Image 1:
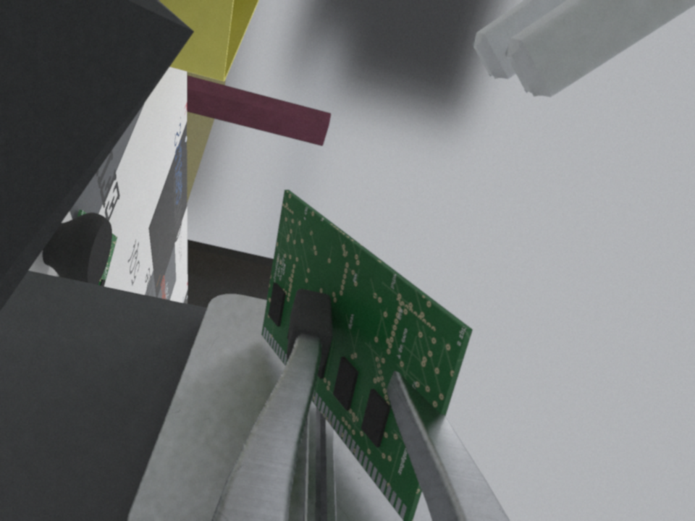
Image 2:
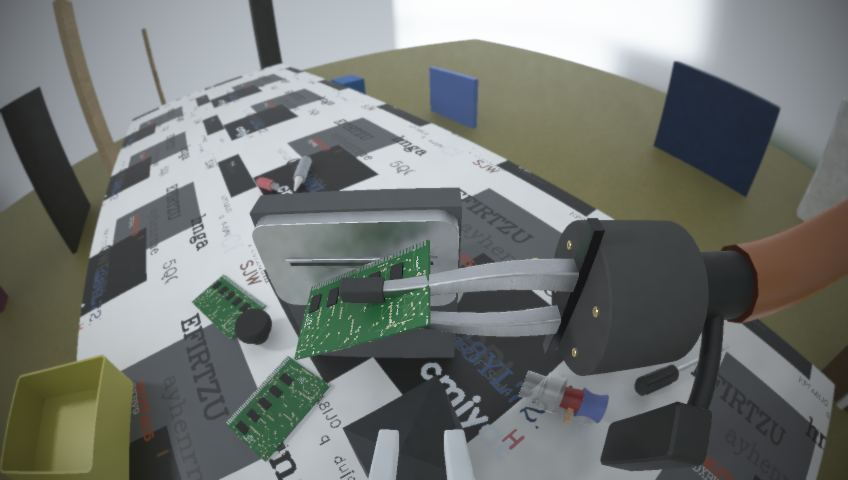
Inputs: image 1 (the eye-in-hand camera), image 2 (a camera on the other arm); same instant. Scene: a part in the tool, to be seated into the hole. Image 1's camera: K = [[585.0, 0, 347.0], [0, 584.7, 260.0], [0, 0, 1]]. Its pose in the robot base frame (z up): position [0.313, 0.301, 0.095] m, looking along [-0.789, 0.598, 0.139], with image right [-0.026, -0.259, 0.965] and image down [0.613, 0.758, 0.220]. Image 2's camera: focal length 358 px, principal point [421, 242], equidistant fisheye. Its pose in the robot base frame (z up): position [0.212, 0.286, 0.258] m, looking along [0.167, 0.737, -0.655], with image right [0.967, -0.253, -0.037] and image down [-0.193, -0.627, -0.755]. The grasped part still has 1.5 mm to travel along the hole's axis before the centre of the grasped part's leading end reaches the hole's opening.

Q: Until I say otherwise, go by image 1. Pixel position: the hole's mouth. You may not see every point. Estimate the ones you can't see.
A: [320, 407]

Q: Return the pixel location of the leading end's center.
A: [322, 411]

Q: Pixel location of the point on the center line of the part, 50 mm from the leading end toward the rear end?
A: [358, 244]

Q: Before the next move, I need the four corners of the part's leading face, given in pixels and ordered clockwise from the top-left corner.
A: [263, 338], [268, 337], [407, 517], [401, 519]

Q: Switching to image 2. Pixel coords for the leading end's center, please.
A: [364, 265]

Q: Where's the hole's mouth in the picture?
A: [358, 264]

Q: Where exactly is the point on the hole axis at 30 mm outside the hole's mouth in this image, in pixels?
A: [350, 305]

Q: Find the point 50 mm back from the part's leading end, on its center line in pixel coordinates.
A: [353, 345]

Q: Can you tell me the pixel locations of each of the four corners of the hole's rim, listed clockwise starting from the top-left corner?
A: [291, 262], [431, 261], [431, 264], [292, 265]

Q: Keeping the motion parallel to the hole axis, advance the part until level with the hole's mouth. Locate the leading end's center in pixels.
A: [365, 264]

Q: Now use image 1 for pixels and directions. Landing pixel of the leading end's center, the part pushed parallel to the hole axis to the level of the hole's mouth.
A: [320, 415]

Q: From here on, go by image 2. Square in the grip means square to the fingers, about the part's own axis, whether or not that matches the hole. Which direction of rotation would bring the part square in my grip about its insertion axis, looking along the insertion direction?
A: Clockwise

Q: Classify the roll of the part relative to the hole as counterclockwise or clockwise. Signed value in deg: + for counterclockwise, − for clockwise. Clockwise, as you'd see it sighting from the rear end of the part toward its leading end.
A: 28.2

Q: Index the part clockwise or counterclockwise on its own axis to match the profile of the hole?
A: clockwise

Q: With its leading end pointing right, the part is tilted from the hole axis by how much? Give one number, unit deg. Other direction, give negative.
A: -1.1

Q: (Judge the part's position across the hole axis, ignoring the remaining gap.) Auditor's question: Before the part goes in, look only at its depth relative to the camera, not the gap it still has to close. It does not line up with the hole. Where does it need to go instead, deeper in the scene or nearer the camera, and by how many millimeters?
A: Deeper in the scene, 1.1 mm

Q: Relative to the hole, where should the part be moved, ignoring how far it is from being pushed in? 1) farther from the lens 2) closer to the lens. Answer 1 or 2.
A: 1

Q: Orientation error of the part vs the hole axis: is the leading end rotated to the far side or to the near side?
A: near side

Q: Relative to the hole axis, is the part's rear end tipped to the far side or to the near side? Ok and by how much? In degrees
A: far side, 3.7°

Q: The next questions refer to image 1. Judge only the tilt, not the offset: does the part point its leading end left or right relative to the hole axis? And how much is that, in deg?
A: right, 3.8°
